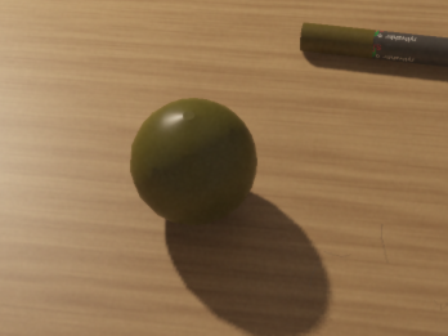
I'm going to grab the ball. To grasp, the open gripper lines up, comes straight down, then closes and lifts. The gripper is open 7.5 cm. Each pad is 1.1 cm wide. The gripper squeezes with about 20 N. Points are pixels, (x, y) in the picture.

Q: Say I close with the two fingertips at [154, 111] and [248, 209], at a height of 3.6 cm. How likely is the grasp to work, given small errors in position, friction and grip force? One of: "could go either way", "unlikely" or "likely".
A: could go either way
